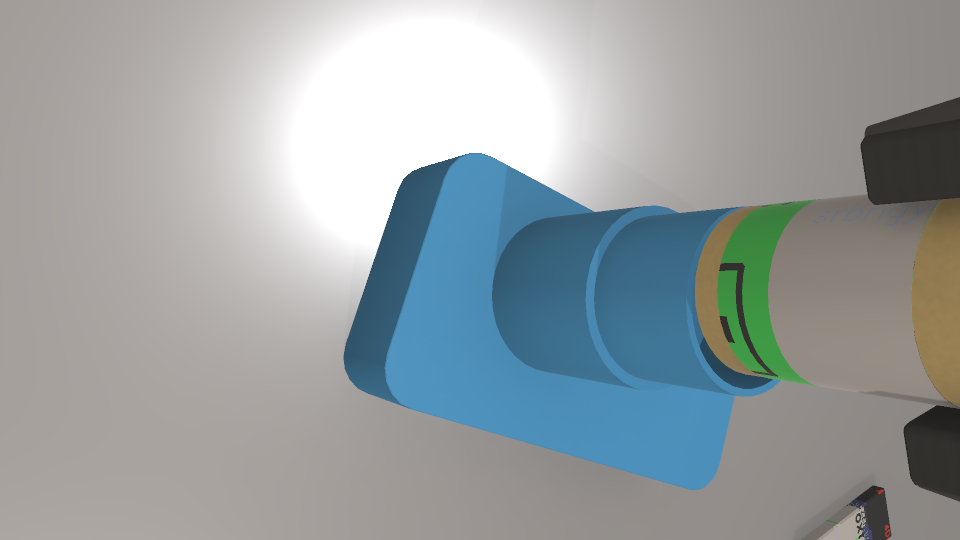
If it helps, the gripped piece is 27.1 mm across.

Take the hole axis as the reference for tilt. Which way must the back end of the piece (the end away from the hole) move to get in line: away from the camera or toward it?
Away from the camera

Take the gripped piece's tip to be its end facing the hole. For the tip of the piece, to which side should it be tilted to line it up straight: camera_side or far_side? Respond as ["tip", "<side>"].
["tip", "camera_side"]

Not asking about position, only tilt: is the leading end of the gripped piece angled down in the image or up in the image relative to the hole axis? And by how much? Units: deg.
1° up

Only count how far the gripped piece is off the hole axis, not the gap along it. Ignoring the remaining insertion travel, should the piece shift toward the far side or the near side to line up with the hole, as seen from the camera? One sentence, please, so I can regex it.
It should shift toward the far side.

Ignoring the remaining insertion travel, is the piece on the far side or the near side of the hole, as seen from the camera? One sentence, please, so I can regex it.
It is on the near side.
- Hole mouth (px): [751, 301]
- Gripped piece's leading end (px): [746, 290]
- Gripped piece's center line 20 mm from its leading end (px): [863, 293]
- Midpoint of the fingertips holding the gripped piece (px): [926, 298]
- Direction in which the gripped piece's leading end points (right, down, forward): [-0.48, 0.00, 0.88]
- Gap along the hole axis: 2 mm
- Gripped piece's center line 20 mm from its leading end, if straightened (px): [868, 292]
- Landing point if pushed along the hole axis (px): [737, 290]
